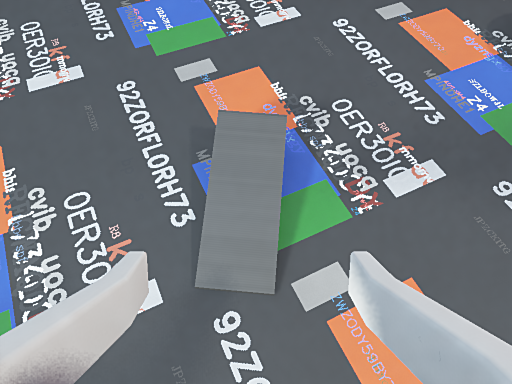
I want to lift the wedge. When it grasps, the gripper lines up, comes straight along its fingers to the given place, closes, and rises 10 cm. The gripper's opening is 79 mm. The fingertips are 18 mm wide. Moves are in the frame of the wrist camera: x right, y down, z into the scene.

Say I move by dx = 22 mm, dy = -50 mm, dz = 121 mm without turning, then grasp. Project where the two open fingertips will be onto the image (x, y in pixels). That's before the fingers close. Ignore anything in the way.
(227, 166) and (338, 167)

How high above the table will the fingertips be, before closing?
12 mm

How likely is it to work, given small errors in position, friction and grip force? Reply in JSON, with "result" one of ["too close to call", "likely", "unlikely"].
{"result": "unlikely"}
